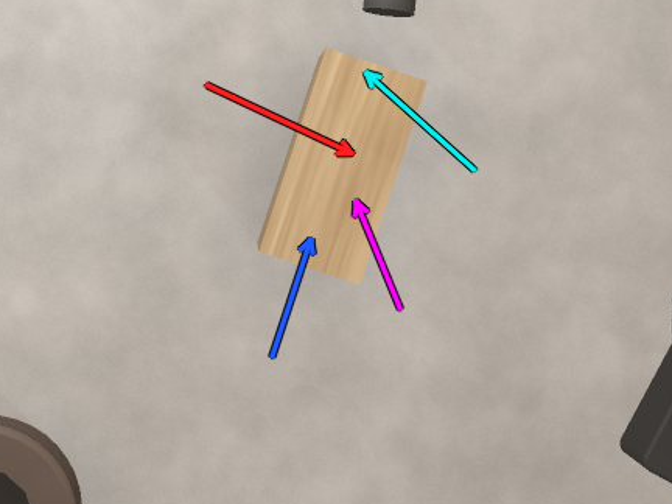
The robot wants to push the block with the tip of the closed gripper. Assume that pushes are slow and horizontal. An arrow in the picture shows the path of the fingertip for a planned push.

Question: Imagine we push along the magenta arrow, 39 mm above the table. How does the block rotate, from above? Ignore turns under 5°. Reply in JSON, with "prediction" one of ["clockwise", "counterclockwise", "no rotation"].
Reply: {"prediction": "clockwise"}
